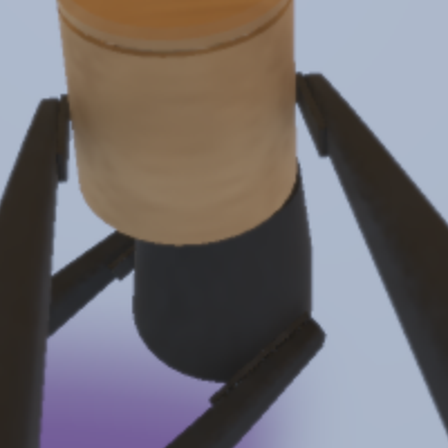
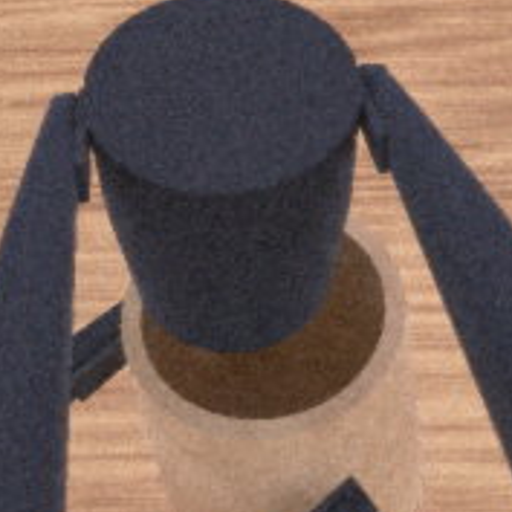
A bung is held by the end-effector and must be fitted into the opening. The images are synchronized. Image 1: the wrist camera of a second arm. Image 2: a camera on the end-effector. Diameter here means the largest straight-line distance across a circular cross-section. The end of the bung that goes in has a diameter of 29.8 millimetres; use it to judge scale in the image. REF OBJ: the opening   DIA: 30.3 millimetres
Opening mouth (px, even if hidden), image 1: [186, 166]
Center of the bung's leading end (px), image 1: [225, 169]
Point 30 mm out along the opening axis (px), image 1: [196, 303]
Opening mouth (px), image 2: [261, 307]
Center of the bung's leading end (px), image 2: [232, 268]
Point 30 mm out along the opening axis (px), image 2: [228, 141]
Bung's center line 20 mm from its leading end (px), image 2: [225, 159]
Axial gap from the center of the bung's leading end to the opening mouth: 1 mm
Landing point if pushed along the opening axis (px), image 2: [234, 275]
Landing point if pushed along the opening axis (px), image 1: [224, 162]
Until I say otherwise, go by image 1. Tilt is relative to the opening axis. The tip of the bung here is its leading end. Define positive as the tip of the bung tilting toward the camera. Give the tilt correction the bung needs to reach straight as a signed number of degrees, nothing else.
-4
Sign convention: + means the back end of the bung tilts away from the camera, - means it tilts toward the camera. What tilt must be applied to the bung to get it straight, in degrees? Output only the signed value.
-4
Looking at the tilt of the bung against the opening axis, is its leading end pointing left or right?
Right
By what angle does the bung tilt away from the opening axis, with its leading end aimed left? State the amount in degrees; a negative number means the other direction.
-3
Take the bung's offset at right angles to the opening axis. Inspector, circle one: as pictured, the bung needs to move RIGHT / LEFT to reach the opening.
Left
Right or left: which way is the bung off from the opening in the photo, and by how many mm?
Right, 6 mm
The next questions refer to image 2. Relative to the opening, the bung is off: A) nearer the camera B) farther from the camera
B
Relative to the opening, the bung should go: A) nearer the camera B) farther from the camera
A
